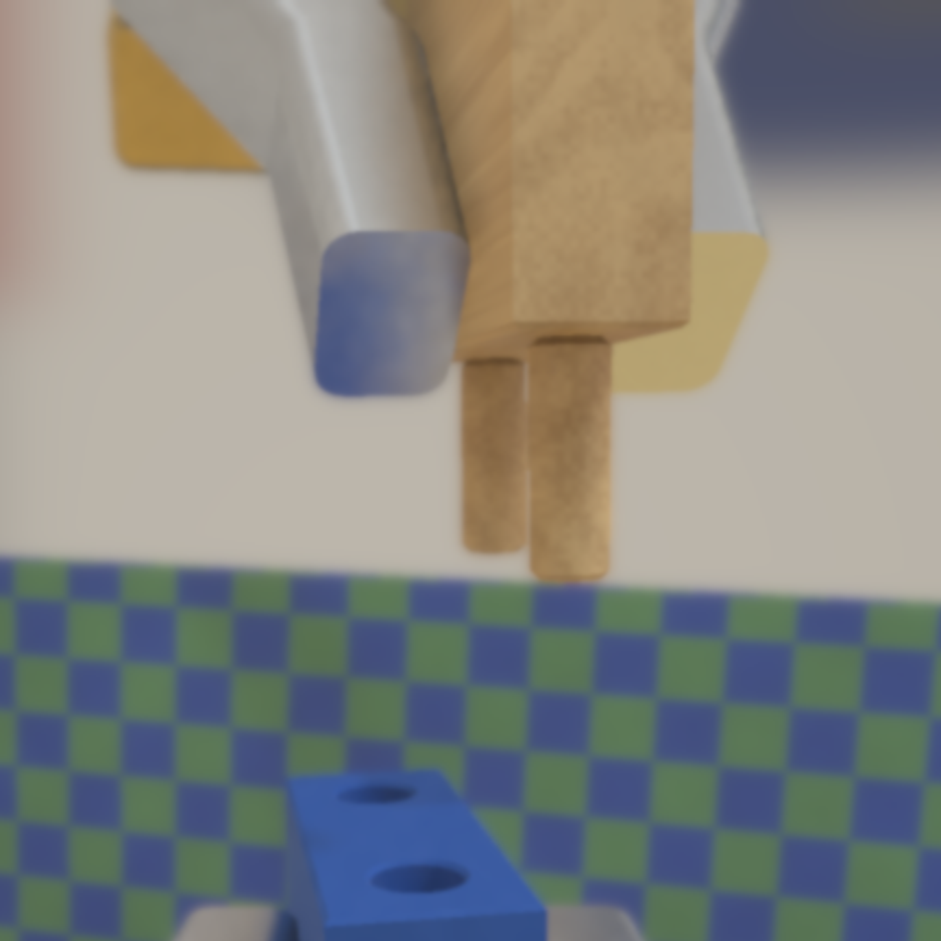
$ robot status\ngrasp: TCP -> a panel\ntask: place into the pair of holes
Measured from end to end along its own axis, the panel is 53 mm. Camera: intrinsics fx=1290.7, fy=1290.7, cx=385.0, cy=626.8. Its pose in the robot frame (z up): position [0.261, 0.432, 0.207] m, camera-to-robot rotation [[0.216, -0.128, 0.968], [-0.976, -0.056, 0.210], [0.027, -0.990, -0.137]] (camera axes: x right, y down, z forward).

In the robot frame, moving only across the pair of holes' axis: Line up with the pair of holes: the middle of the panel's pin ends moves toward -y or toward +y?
+y

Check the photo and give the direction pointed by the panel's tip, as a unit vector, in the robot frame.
[0.02, -0.04, -1.00]

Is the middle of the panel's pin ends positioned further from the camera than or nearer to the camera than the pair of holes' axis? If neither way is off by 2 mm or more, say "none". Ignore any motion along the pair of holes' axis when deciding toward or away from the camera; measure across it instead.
none

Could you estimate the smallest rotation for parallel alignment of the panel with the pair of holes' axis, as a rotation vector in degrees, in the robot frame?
[0, 0, 0]

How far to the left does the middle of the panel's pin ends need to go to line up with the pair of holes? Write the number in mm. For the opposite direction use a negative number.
10.3

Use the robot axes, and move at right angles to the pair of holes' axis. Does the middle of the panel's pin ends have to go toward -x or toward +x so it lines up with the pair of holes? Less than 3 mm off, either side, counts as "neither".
neither

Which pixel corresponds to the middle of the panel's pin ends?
[527, 564]

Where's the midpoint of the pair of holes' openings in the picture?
[393, 829]

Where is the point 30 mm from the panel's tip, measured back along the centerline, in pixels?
[526, 140]

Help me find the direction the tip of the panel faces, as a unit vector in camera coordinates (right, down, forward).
[0.02, 0.99, 0.14]

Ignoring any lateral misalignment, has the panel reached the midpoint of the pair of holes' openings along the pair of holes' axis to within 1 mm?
no

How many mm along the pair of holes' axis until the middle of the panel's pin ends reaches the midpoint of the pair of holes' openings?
20.4 mm

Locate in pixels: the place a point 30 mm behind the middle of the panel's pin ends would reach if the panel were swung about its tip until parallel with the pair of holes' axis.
[526, 140]

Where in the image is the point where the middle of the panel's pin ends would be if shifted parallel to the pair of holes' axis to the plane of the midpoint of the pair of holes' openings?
[528, 831]
